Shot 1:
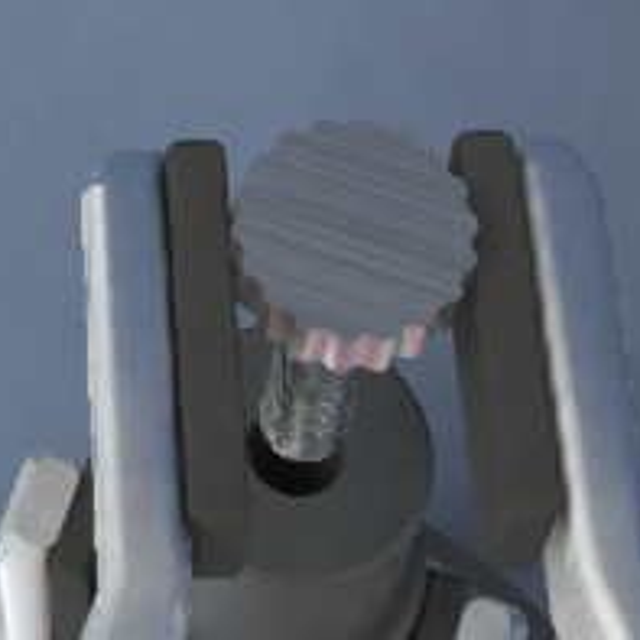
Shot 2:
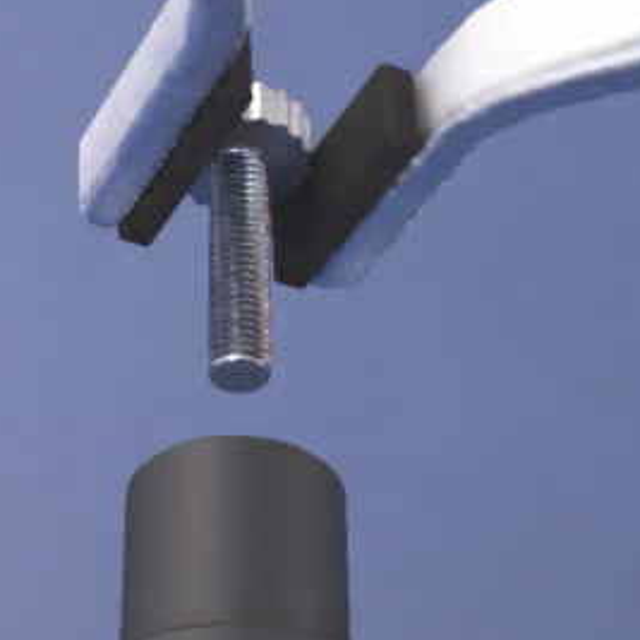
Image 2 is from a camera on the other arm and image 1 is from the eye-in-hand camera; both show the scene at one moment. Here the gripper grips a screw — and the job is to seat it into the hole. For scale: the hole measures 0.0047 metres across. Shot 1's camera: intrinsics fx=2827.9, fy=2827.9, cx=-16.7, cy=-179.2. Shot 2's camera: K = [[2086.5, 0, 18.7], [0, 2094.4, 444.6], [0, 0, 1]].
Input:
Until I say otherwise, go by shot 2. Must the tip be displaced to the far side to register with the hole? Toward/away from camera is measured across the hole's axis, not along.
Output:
yes
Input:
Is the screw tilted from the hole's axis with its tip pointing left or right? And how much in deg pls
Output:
0.0°
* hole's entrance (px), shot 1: (295, 449)
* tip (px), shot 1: (303, 421)
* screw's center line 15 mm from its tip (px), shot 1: (340, 283)
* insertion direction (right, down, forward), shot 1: [-0.01, 0.55, 0.84]
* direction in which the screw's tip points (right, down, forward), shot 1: [0.00, 0.55, 0.84]
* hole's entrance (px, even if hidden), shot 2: (235, 493)
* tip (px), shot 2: (239, 376)
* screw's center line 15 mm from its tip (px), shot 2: (239, 192)
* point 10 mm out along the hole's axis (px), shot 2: (235, 360)
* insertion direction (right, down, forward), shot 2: [-0.06, 0.82, -0.56]
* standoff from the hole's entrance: 7.6 mm
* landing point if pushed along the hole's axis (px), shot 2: (238, 478)
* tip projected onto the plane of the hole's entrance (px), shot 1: (287, 481)
